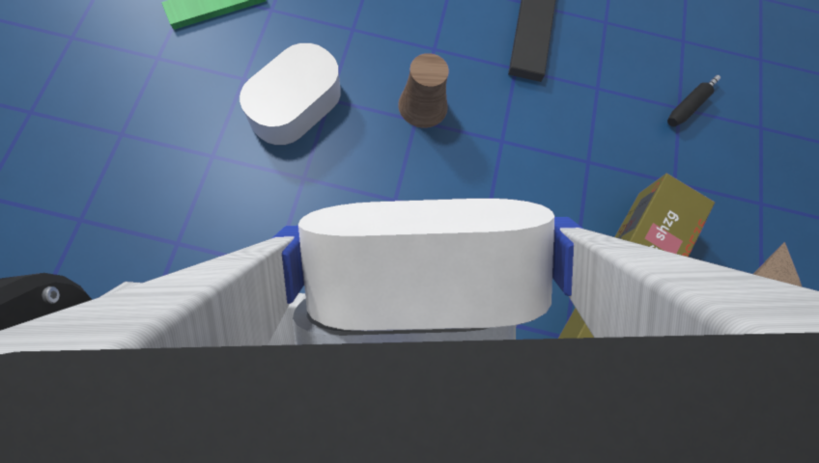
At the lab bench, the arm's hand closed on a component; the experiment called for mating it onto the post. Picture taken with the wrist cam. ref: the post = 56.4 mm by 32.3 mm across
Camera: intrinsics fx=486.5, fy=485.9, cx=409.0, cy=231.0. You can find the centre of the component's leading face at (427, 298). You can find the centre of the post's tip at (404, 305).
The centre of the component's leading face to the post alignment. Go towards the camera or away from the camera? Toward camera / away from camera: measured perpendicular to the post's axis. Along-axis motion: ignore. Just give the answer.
away
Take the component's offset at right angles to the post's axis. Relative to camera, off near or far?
Near
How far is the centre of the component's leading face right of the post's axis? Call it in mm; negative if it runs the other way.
6.0
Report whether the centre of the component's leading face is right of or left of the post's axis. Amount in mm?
6.0 mm right
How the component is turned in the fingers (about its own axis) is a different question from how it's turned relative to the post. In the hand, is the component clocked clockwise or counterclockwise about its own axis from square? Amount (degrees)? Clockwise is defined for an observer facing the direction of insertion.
0.0°
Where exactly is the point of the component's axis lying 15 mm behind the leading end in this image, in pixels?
(426, 240)
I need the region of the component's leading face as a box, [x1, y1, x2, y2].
[307, 272, 549, 331]
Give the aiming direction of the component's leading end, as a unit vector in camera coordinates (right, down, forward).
[0.04, 0.97, 0.25]
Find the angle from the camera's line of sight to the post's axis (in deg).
66.9
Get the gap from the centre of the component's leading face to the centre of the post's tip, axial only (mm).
2.7
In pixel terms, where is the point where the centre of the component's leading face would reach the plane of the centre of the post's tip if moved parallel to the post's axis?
(428, 307)
